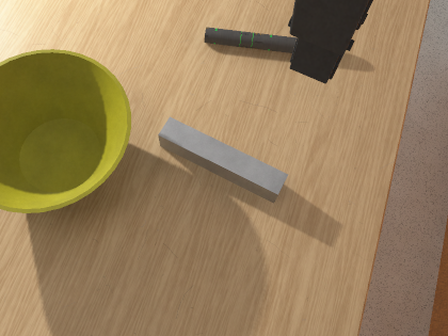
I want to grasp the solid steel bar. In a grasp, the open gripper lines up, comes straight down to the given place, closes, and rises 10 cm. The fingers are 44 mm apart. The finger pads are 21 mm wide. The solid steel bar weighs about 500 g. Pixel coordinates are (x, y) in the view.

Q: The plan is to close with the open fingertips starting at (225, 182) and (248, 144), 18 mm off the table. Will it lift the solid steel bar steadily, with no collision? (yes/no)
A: yes
